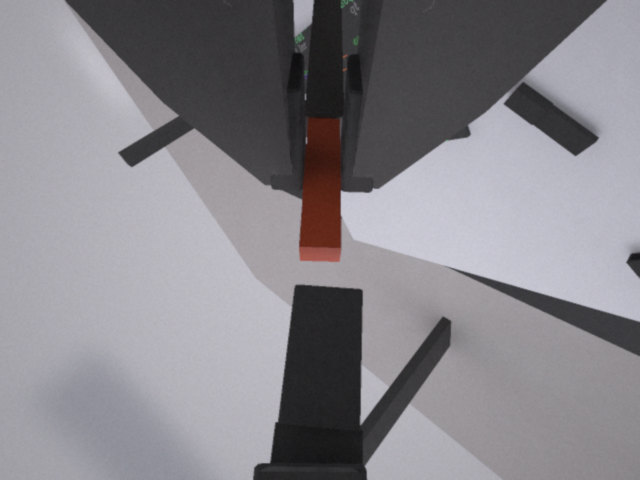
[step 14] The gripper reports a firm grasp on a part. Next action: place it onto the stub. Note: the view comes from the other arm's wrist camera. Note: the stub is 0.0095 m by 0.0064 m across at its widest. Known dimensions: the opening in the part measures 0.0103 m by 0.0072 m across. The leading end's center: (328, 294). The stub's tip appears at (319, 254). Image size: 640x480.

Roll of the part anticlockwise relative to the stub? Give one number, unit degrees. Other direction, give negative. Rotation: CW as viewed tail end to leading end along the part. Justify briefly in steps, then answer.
Across its leading end, its midline runs from (296, 292) to (360, 296)
Matched to the stub, that would run from (296, 291) to (360, 297)
So it's rolled about 1° anticlockwise
So: 1

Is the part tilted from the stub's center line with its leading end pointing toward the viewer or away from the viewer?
Toward

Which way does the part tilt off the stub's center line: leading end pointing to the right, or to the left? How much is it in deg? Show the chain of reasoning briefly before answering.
Leading end at (328, 294)
30 mm back along its center line: (316, 462)
If it were straight, that would be at (326, 464)
The difference has a component of 9.7 px to the left
At about 5.96 px/mm, that's 9.7 / 5.96 = 1.6 mm
Its tail end leans asin(1.6 / 30) = 3° that way, so its leading end points to the right
So: Right, 3°

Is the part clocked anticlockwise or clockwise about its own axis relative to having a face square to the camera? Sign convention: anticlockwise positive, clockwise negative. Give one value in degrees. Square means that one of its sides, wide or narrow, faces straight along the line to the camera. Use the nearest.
1

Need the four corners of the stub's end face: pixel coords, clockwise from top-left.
(298, 246), (341, 248), (339, 262), (299, 260)

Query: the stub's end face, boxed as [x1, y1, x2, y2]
[298, 246, 341, 262]

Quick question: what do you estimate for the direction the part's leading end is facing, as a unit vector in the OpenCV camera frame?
[0.08, -0.88, 0.46]

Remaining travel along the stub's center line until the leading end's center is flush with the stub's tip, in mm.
9.6 mm

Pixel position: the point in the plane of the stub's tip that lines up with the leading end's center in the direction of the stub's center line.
(328, 255)
